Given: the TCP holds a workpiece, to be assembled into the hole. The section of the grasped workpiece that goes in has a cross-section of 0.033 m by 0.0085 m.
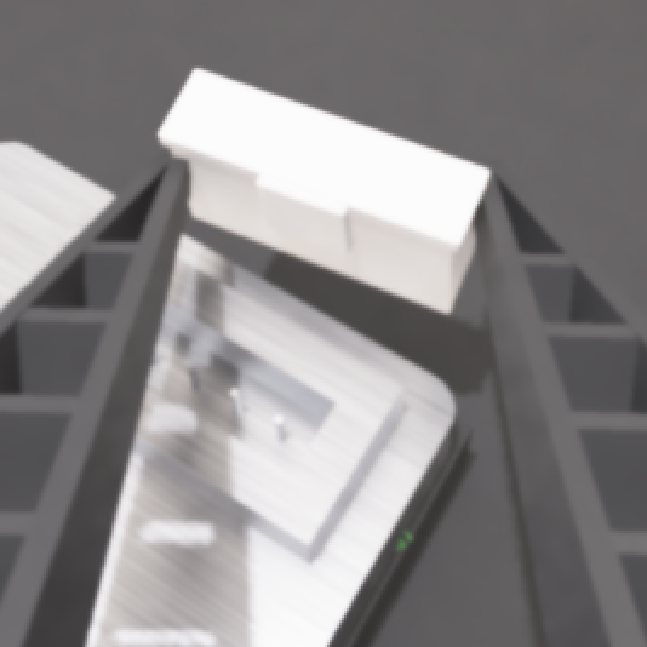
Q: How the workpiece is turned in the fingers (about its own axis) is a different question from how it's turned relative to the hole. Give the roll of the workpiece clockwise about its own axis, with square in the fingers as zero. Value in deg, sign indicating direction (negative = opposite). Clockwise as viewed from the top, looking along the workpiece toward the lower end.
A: 22
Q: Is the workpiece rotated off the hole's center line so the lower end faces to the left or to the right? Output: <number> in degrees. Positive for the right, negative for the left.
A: 3
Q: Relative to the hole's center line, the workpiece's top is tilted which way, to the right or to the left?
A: left
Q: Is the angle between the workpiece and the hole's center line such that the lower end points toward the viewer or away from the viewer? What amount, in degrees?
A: 3° away
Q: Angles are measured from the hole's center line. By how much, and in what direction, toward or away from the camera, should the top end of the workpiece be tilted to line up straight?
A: 3° away from the camera
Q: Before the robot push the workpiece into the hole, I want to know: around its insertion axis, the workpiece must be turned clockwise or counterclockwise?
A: Clockwise
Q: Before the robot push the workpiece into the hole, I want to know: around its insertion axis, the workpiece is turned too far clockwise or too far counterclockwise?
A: Too far counterclockwise
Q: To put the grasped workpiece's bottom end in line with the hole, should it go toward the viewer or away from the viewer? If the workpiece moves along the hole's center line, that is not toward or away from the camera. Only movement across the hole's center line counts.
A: toward
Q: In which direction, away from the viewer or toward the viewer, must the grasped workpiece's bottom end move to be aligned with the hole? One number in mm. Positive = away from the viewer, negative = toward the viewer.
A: -12.9
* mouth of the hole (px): [189, 361]
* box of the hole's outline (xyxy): [47, 260, 337, 473]
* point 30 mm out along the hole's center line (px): [154, 235]
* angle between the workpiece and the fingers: 52°
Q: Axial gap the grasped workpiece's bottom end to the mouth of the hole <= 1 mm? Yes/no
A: yes
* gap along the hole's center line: 0.6 mm
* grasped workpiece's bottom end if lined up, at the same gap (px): [188, 358]
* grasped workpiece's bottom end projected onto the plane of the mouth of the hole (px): [331, 236]
